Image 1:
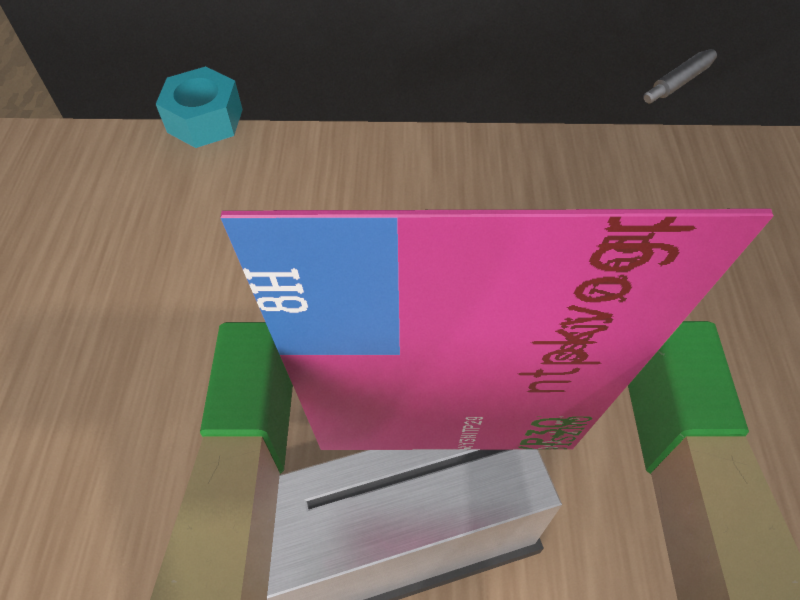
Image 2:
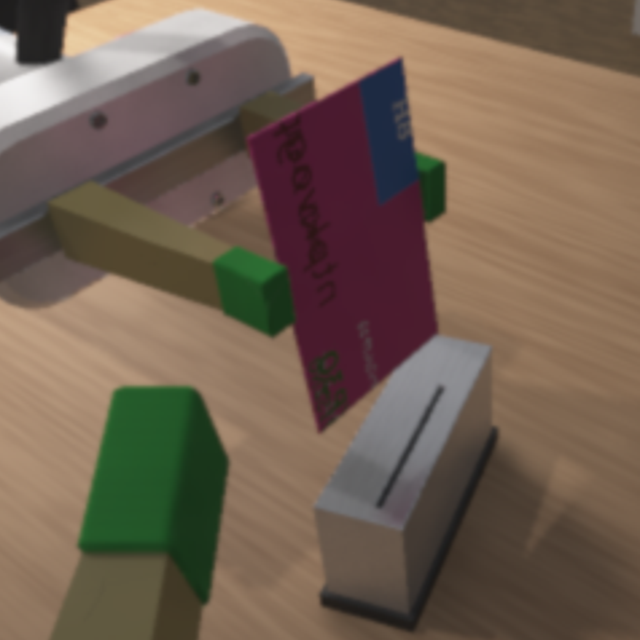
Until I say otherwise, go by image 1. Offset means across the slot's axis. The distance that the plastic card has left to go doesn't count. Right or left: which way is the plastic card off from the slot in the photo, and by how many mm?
Right, 7.1 mm
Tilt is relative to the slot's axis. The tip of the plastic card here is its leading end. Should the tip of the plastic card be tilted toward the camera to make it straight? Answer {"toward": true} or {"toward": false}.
{"toward": true}
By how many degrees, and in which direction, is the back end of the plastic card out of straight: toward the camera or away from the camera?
6°, toward the camera
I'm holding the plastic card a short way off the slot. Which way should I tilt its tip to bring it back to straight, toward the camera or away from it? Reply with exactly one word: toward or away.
toward
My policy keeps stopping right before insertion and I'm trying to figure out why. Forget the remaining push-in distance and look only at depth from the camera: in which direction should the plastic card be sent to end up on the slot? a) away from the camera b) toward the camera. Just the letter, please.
a
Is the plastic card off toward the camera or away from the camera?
toward the camera
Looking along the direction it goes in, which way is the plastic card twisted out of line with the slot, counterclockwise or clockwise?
It's twisted 17° clockwise out of line.
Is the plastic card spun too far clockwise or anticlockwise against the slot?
clockwise
